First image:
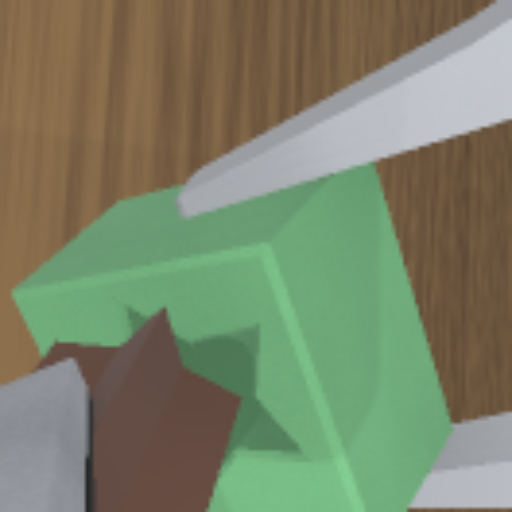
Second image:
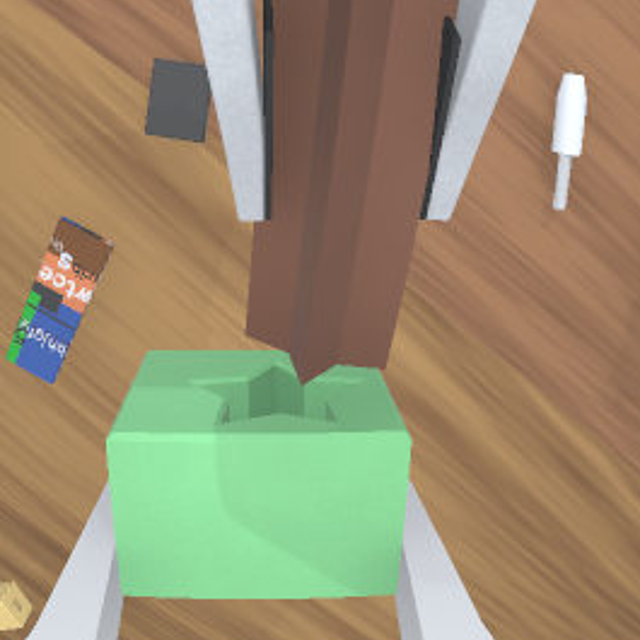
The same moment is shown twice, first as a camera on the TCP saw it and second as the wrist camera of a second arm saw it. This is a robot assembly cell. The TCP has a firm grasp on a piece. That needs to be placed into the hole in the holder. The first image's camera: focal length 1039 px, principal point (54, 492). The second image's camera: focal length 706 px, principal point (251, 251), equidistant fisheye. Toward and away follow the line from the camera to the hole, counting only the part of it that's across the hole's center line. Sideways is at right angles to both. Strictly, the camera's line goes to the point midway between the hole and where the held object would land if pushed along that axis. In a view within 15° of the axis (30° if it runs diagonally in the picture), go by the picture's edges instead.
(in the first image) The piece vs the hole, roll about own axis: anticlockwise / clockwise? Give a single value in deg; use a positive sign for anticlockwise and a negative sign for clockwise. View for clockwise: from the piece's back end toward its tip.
20
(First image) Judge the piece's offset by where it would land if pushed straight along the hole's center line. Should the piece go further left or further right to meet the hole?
right
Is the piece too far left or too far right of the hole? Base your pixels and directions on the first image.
left
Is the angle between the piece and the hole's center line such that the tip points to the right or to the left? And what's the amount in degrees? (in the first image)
8 degrees left
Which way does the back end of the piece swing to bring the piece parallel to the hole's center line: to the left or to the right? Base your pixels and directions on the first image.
Left
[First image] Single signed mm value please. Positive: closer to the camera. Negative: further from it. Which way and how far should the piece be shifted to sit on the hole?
-5
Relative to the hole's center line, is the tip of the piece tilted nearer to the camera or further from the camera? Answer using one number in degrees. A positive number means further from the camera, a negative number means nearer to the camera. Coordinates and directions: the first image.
20
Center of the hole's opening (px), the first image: (194, 402)
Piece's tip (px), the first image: (140, 396)
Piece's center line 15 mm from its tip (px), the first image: (117, 441)
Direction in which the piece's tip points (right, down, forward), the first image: [0.27, -0.49, 0.82]
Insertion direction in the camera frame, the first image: [0.55, -0.60, 0.59]
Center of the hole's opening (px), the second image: (277, 391)
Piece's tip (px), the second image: (319, 338)
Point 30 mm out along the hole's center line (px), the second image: (277, 247)
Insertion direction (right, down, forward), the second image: [0.01, 0.98, 0.18]
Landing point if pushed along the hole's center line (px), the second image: (318, 391)
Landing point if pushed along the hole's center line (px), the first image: (176, 356)
